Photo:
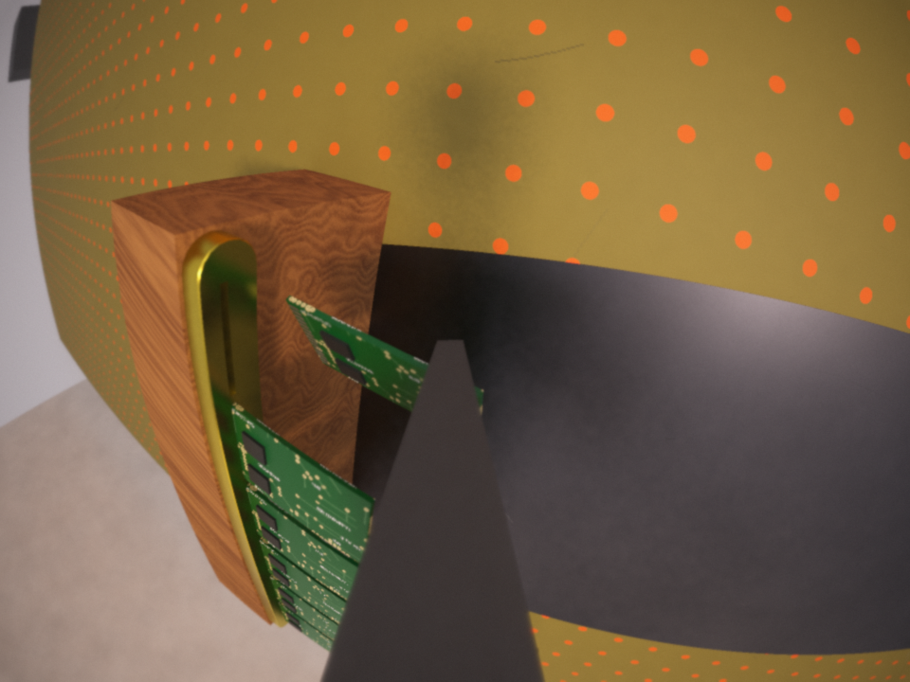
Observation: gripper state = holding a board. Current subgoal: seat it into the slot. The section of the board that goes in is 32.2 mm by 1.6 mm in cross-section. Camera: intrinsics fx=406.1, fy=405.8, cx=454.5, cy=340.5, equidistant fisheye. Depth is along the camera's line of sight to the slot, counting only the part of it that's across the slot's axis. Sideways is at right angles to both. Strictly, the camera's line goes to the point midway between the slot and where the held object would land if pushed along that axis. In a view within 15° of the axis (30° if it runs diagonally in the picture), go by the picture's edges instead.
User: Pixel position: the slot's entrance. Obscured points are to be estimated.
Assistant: (227, 343)
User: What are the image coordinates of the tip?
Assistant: (307, 332)
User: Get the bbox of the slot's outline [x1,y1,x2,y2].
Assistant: [219, 281, 236, 396]
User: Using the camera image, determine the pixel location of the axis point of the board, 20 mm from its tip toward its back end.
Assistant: (363, 362)
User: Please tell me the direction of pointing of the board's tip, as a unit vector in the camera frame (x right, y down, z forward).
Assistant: [-0.88, -0.40, 0.28]
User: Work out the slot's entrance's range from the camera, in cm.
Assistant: 10.5 cm
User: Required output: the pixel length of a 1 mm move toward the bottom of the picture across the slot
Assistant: 4.0
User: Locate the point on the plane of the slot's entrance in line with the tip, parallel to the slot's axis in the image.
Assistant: (292, 324)
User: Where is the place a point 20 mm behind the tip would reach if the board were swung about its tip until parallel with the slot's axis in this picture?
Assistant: (363, 362)
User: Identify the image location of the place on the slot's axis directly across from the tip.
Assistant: (242, 353)
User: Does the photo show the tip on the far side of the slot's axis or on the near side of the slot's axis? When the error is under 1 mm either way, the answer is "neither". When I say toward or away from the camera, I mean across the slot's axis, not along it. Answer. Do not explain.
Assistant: far side
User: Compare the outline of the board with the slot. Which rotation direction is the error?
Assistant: Counterclockwise
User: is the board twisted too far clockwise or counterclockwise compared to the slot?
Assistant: counterclockwise
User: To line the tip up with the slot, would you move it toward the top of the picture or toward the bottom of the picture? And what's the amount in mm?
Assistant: 13 mm down
